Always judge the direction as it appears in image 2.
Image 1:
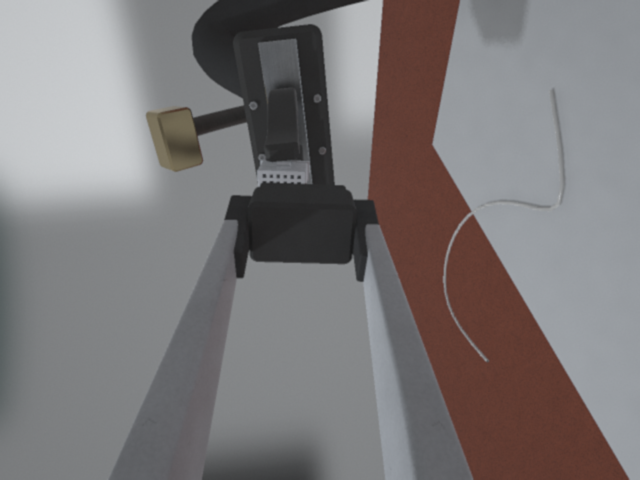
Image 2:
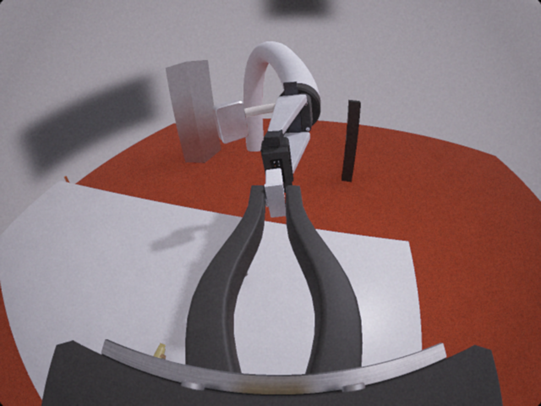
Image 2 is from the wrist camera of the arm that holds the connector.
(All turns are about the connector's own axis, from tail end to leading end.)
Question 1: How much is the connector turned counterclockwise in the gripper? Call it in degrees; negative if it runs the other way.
7
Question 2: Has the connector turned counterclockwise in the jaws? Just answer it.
Yes
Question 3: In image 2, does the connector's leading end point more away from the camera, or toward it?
Away
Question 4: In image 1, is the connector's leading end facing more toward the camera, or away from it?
Toward
